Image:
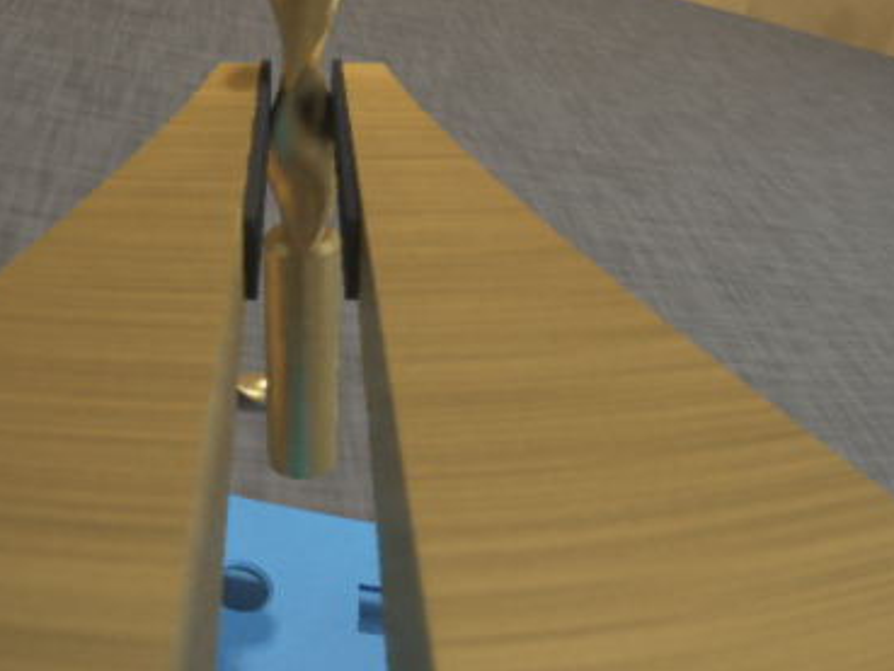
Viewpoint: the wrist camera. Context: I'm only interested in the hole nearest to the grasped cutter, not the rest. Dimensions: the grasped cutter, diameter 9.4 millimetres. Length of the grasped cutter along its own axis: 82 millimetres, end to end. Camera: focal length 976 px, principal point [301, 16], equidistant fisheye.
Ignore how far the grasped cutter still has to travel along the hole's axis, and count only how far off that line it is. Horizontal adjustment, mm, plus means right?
-2.0 mm

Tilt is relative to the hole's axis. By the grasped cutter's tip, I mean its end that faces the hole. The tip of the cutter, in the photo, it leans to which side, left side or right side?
right

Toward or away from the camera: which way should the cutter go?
Away from the camera

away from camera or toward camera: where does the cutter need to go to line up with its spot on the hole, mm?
away from camera, 2.1 mm
